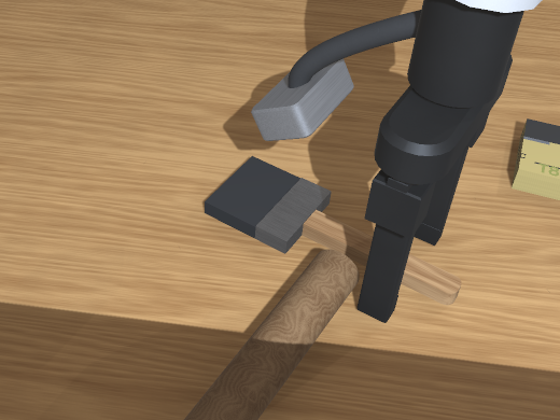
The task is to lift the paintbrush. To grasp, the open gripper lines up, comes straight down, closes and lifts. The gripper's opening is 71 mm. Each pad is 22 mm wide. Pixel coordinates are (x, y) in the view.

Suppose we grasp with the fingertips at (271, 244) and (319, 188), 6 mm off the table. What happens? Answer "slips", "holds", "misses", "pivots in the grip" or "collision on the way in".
holds
